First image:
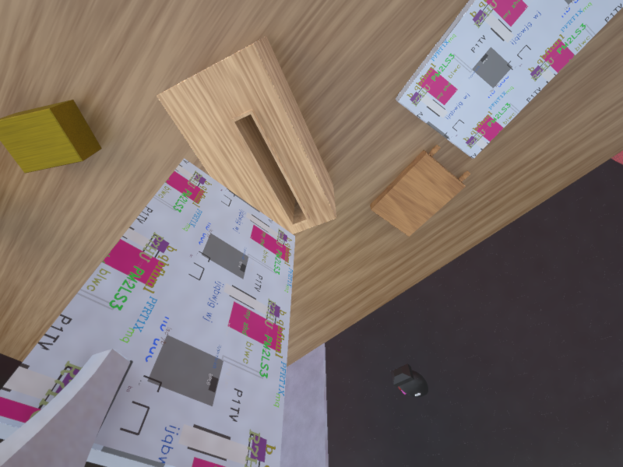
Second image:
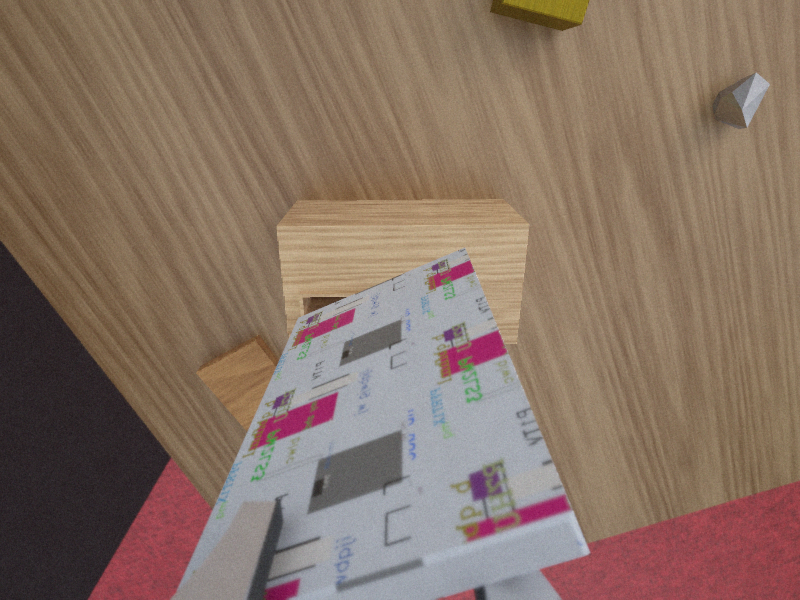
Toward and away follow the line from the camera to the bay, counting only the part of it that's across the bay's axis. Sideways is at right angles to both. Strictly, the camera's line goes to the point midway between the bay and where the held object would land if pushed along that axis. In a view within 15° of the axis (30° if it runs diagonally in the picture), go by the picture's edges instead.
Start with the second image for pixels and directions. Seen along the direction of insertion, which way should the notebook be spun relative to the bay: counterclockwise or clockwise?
It should be spun clockwise.
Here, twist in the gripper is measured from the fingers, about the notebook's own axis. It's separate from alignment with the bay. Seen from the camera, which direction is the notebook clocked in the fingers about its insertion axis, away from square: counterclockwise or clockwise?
counterclockwise
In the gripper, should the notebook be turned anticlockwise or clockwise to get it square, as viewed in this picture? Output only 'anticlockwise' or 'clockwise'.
clockwise
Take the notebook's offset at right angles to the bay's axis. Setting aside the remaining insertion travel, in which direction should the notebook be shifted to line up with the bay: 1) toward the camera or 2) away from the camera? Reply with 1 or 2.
2
